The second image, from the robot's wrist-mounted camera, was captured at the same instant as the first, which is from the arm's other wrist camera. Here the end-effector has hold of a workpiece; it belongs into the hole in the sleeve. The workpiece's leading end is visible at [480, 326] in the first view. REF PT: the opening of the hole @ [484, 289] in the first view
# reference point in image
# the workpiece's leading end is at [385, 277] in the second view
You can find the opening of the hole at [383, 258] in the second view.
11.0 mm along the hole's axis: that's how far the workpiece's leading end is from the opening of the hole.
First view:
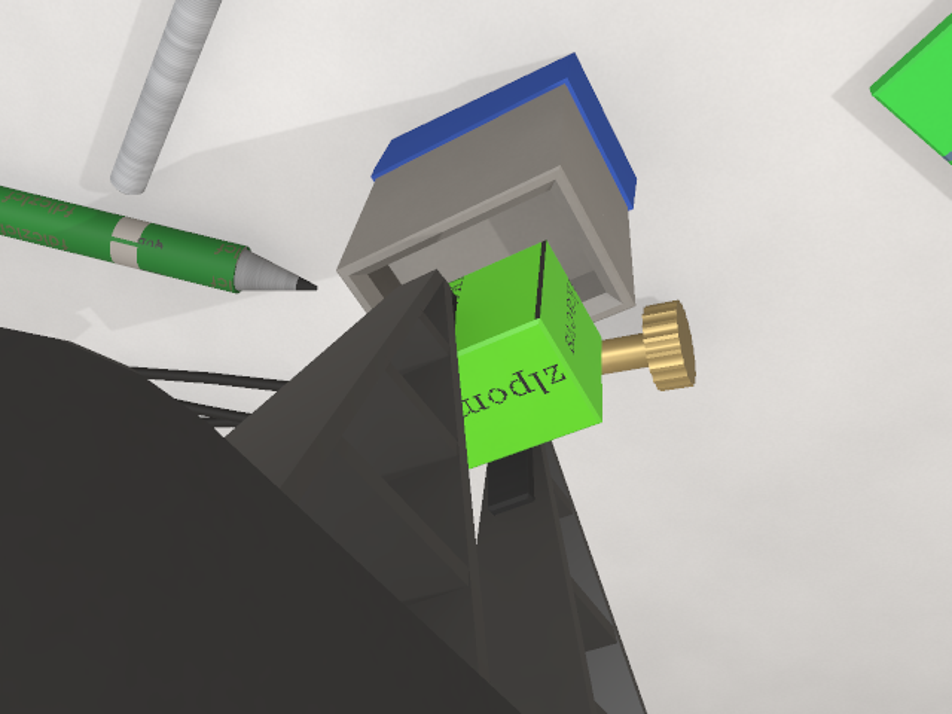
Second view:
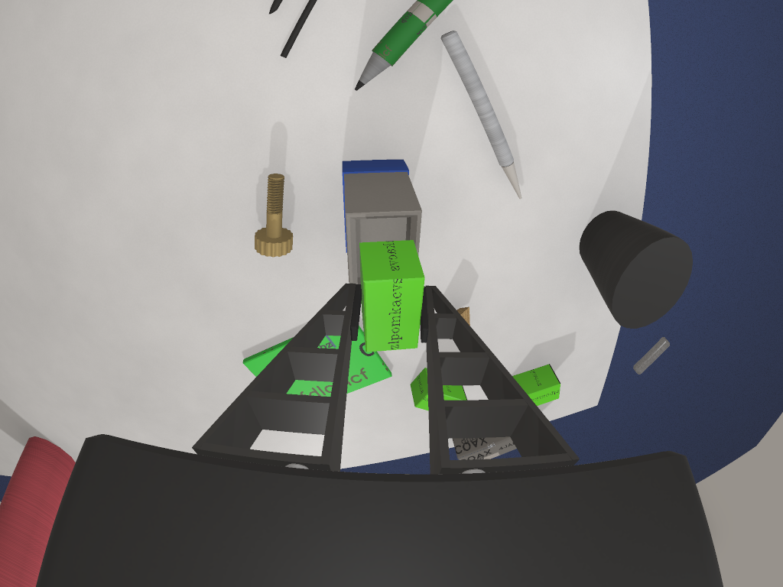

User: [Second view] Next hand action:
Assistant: It's lined up and straight, so push it straight in.
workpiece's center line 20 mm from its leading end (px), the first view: [466, 406]
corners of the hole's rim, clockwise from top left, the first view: [364, 280], [549, 195], [606, 298], [428, 370]
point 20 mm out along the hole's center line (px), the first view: [472, 360]
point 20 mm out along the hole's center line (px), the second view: [389, 292]
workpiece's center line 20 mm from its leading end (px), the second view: [392, 315]
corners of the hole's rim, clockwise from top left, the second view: [355, 222], [412, 219], [407, 291], [358, 293]
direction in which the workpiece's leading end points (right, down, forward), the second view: [-0.12, -0.65, 0.75]
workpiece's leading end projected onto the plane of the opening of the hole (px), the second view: [382, 259]
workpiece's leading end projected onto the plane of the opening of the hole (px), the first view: [487, 289]
